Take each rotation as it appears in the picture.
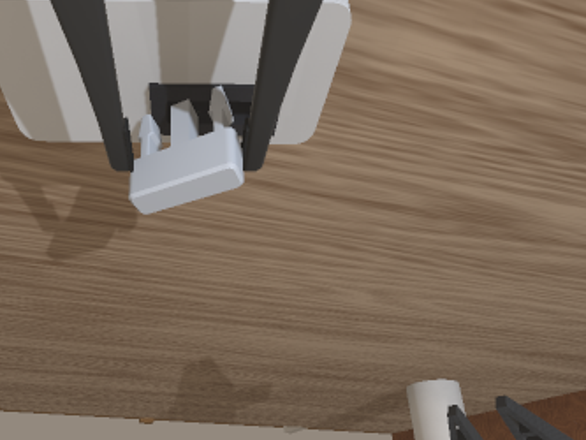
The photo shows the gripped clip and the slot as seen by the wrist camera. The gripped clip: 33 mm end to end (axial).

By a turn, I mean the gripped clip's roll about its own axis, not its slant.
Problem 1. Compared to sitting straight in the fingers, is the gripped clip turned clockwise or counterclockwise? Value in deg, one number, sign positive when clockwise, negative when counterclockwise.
-24
